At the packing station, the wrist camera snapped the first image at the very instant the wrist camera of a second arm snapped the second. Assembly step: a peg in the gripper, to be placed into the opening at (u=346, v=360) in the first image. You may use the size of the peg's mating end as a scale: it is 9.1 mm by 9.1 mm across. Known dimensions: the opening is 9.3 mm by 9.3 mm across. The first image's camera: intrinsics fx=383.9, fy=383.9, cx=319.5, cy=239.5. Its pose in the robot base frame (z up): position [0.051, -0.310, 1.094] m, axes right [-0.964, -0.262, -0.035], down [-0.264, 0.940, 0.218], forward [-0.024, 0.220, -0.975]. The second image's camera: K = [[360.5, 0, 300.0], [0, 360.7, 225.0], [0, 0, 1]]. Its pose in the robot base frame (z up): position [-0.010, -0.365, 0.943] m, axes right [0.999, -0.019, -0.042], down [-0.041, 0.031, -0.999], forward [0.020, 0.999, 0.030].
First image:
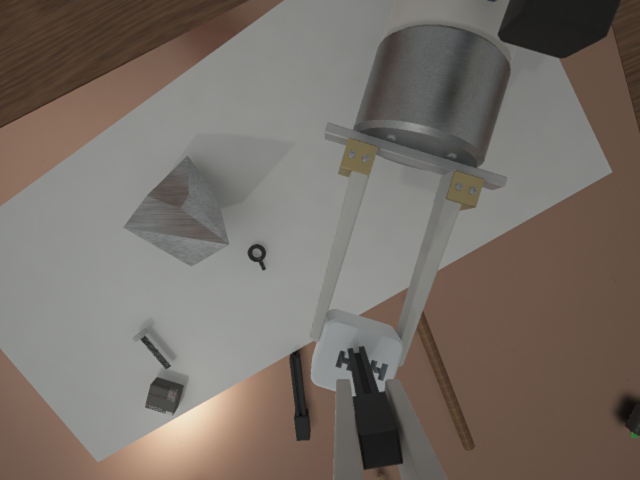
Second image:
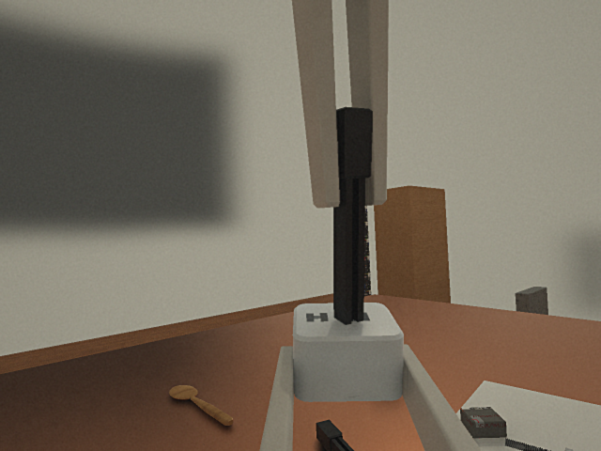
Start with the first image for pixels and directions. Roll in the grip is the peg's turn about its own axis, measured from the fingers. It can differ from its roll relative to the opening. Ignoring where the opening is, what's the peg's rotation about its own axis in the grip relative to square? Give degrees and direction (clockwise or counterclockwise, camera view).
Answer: 10° counterclockwise

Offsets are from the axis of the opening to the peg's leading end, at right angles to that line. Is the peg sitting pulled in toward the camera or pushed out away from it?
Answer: Pulled in toward the camera, 2 mm.

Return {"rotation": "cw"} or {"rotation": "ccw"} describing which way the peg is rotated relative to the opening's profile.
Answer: {"rotation": "ccw"}

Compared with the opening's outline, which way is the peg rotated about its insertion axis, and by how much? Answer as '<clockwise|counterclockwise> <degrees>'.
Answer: counterclockwise 27

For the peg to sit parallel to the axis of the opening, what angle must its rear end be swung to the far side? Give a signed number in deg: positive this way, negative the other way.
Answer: 0
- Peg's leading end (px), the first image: (357, 355)
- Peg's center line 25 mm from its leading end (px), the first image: (361, 374)
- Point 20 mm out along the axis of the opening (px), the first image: (348, 375)
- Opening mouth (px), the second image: (357, 316)
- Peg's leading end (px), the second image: (348, 319)
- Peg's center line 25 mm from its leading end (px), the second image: (348, 260)
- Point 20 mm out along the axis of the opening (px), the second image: (357, 271)
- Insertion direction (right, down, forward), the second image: [0.02, 0.99, 0.15]
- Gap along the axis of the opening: 1 mm
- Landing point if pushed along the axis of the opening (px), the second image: (348, 321)
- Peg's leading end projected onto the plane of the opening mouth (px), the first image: (356, 354)

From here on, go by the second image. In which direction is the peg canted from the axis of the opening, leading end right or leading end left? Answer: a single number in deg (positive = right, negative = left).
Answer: 0
